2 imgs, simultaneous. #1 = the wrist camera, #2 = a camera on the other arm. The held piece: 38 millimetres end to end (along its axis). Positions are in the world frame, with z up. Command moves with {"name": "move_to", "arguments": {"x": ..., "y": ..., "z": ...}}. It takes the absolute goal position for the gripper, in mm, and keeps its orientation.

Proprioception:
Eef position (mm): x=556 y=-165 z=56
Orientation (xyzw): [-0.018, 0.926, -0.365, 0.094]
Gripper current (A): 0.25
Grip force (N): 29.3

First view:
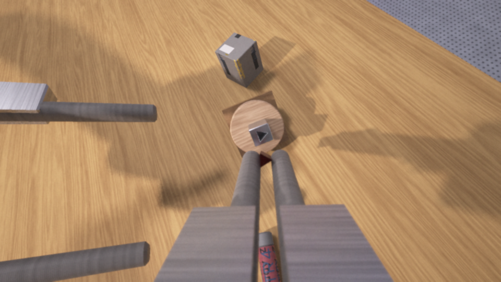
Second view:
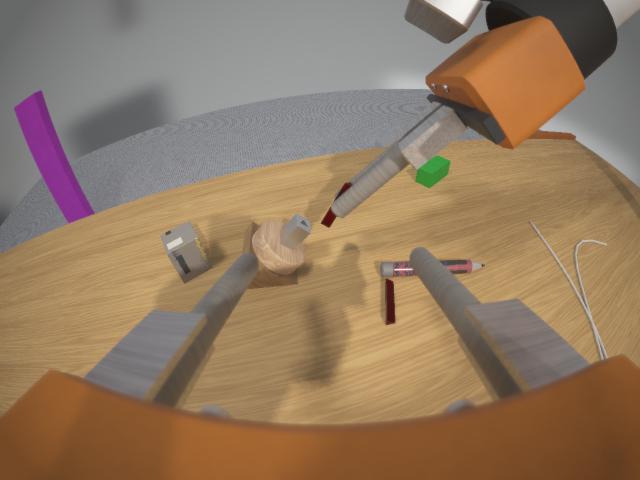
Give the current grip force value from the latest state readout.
29.3 N
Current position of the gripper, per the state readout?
x=556 y=-165 z=56
